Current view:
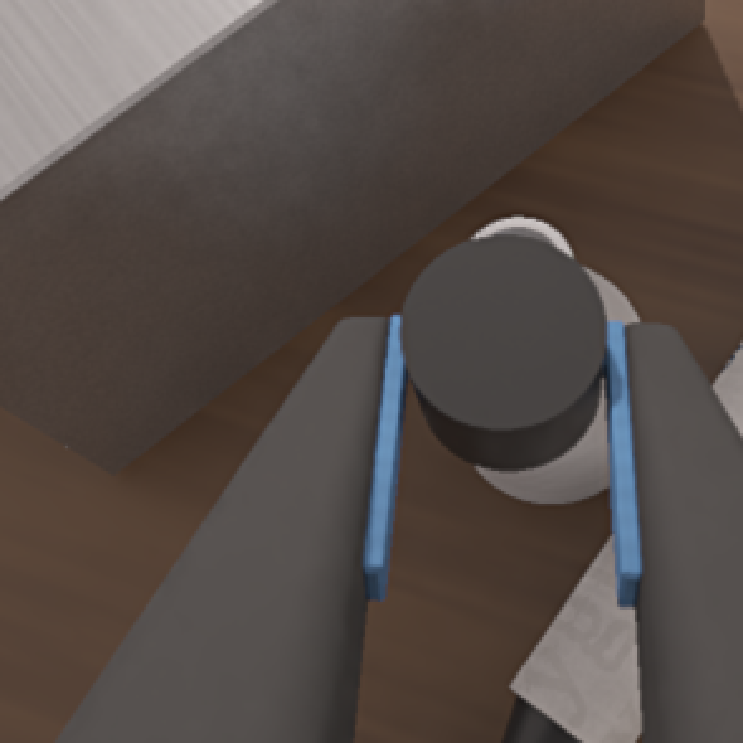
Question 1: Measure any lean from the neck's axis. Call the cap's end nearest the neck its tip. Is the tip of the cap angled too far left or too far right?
Too far left

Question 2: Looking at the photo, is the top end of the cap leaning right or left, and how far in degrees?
Right, 4.0°

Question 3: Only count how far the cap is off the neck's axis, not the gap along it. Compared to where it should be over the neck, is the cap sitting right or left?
left

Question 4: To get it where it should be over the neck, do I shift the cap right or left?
right

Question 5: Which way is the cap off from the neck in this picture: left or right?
left

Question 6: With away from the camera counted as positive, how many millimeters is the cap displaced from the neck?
-12 mm

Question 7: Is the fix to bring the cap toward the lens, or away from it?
Away from the lens, 12 mm.

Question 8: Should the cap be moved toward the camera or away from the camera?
away from the camera
